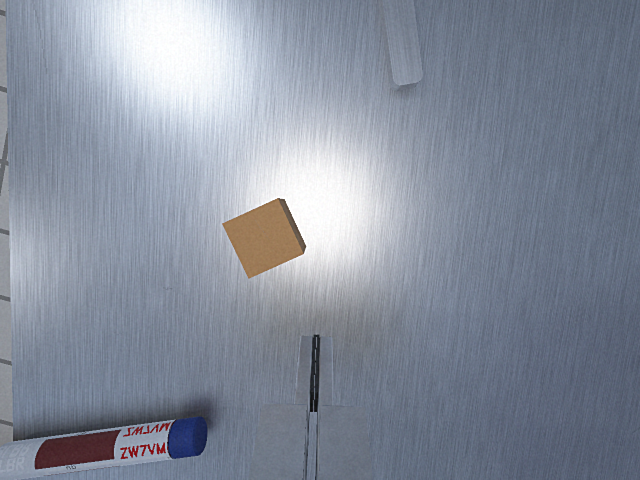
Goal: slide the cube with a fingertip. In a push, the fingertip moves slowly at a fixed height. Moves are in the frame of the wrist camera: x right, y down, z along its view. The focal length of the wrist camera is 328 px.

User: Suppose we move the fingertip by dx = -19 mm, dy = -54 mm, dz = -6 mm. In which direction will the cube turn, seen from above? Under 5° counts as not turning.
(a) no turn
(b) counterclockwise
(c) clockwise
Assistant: b

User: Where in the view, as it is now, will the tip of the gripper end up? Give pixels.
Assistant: (274, 229)

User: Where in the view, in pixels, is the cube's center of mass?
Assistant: (268, 236)

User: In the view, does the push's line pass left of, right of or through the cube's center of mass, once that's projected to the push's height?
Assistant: Right of it

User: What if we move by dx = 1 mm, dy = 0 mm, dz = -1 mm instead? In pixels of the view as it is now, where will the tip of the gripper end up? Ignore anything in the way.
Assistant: (318, 344)

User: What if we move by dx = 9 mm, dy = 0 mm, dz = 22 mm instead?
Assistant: (333, 331)
